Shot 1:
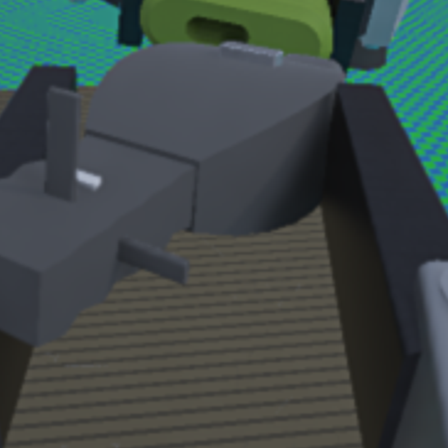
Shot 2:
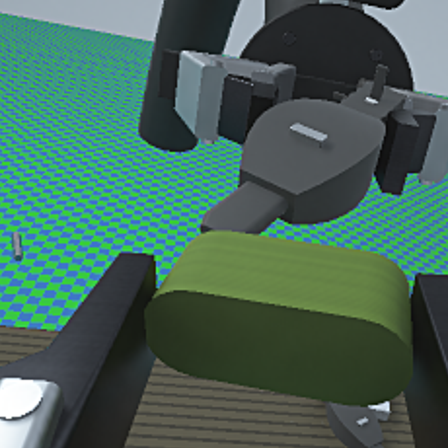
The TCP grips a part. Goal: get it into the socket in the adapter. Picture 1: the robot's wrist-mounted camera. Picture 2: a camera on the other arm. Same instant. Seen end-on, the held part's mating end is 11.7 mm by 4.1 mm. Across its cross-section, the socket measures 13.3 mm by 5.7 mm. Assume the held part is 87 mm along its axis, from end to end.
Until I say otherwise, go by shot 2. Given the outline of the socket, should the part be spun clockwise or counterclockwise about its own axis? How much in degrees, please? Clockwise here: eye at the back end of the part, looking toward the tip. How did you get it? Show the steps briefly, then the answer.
Across its tip, its midline runs from [199, 228] to [233, 245]
Matched to the socket, that would run from [199, 230] to [233, 243]
So it's rolled about 7° counterclockwise
Answer: Clockwise, 7°
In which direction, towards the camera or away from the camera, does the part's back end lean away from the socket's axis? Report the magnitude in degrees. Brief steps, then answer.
Tip at [216, 237]
50 mm back along its center line: [332, 141]
If it were straight, that would be at [269, 149]
The difference has a component of 35.7 px towards the camera
At about 3.48 px/mm, that's 35.7 / 3.48 = 10.3 mm
Its back end leans asin(10.3 / 50) = 12° that way, so its tip points away from the camera
Answer: Towards, 12°
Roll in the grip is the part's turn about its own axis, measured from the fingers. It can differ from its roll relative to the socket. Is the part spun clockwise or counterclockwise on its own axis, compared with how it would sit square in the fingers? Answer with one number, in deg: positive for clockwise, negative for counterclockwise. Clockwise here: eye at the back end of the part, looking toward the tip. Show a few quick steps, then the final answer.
Across its tip, its midline runs from [199, 228] to [233, 245]
Square in the fingers, that would run from [199, 227] to [233, 246]
So it's rolled about 2° clockwise
Answer: 2
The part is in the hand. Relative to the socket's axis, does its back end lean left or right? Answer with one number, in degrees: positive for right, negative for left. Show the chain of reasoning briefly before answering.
Tip at [216, 237]
50 mm back along its center line: [332, 141]
If it were straight, that would be at [269, 149]
The difference has a component of 55.7 px right
At about 3.71 px/mm, that's 55.7 / 3.71 = 15.0 mm
Its back end leans asin(15.0 / 50) = 17° that way, so its tip points left
Answer: 17
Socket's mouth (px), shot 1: [217, 33]
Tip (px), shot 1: [317, 64]
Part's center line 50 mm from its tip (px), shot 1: [195, 142]
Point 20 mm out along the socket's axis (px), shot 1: [203, 72]
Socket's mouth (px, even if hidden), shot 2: [313, 277]
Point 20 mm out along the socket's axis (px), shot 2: [325, 225]
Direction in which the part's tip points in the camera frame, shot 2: [-0.52, 0.48, -0.70]
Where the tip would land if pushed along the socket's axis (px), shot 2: [204, 257]
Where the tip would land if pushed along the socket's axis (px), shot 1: [316, 49]
